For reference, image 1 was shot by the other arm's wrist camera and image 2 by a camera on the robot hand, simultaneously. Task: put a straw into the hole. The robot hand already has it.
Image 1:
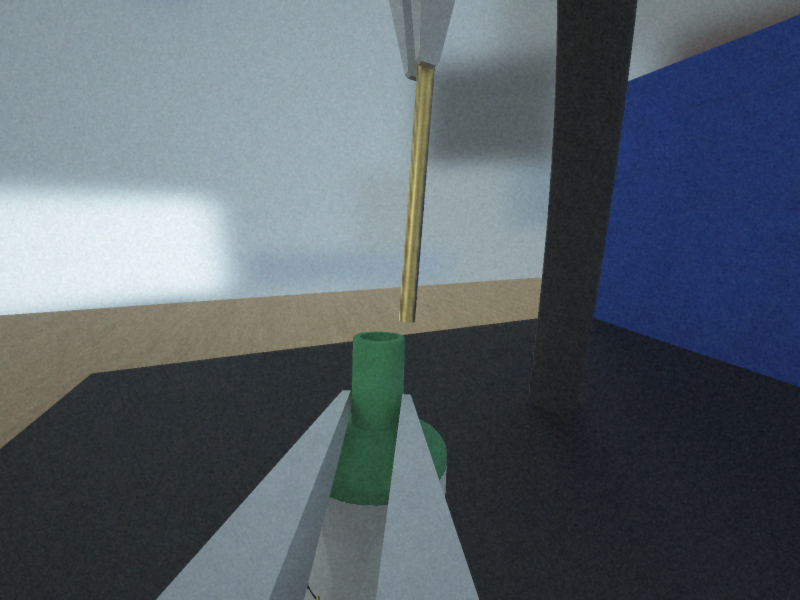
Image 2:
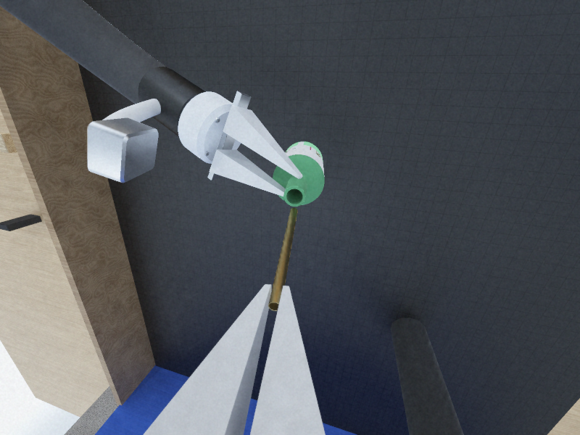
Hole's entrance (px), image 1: (379, 336)
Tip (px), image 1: (406, 321)
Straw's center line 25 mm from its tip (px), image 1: (411, 253)
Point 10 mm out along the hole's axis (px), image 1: (380, 309)
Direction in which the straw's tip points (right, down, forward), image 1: [-0.07, 0.99, 0.08]
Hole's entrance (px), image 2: (294, 196)
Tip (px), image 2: (294, 210)
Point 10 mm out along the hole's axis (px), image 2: (293, 201)
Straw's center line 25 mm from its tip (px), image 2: (290, 226)
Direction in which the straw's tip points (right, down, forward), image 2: [0.11, -0.48, 0.87]
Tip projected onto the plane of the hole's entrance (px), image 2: (294, 208)
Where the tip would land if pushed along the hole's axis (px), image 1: (406, 334)
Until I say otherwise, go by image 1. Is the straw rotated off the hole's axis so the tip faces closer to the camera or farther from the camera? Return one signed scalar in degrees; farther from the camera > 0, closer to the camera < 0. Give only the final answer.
-1
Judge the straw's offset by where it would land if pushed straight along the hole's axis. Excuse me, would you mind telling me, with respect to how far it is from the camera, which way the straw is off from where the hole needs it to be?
Too far from the camera
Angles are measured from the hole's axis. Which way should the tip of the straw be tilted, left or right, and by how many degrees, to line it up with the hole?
Right, 2 degrees
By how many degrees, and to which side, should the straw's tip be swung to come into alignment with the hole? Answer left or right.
2 degrees, right
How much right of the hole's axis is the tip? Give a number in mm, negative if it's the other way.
10
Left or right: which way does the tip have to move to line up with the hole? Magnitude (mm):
10 mm left
